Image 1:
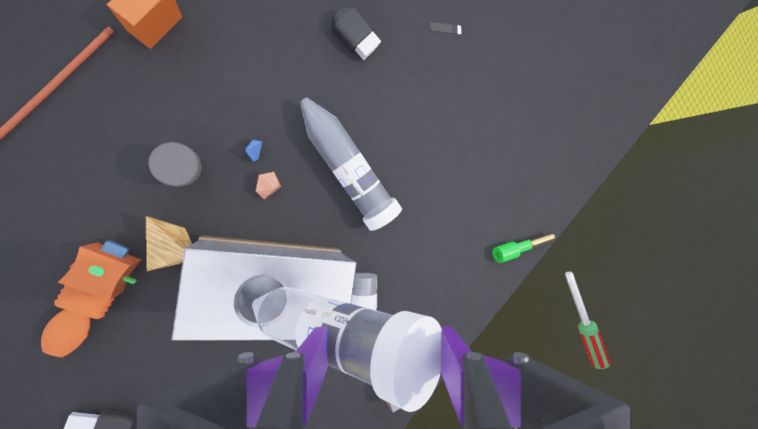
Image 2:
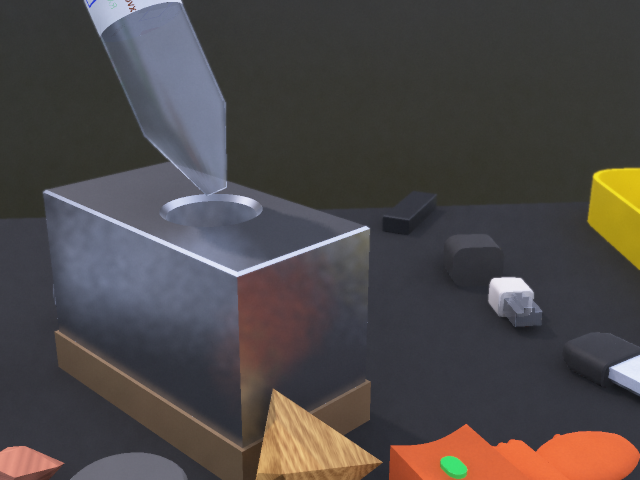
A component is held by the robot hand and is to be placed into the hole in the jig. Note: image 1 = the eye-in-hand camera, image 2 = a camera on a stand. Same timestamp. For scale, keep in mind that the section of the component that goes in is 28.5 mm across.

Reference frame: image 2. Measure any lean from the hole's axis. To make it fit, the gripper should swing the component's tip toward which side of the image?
Left

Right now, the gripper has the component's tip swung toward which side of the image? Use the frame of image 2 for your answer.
Right

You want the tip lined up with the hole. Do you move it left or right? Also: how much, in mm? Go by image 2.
2 mm left

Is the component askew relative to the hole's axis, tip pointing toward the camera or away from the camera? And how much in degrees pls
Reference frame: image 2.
21 degrees toward

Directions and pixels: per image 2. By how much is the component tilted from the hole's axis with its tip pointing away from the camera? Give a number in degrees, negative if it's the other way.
-21

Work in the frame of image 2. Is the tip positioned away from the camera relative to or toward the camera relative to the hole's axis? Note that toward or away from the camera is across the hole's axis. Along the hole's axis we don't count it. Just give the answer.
toward

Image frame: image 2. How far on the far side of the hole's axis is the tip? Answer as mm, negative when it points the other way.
-2
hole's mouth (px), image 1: [262, 300]
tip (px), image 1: [257, 304]
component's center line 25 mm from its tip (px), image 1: [280, 312]
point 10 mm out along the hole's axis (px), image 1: [262, 305]
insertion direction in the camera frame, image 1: [-0.34, -0.03, 0.94]
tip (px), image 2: [216, 191]
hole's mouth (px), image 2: [211, 209]
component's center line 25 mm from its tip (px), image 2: [185, 120]
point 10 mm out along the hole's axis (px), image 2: [210, 180]
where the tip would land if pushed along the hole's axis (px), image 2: [217, 211]
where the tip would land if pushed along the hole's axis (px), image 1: [257, 301]
